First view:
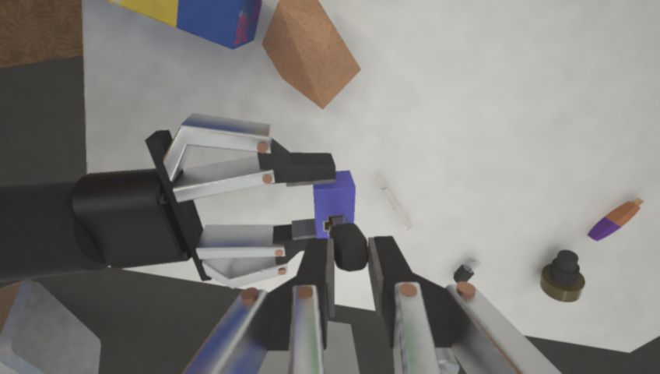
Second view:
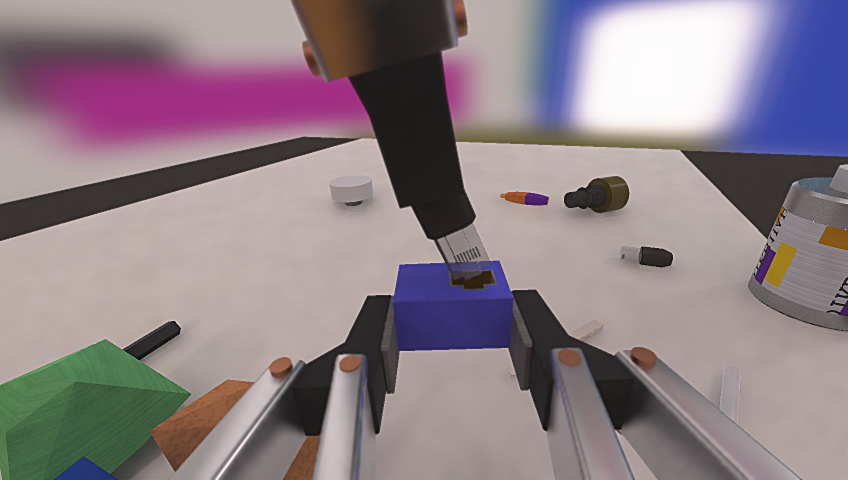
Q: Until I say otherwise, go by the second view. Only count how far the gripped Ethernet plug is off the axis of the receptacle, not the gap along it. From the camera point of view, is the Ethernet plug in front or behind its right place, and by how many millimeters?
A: Behind, 1.9 mm
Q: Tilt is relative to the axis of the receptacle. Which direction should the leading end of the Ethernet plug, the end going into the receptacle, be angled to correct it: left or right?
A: left
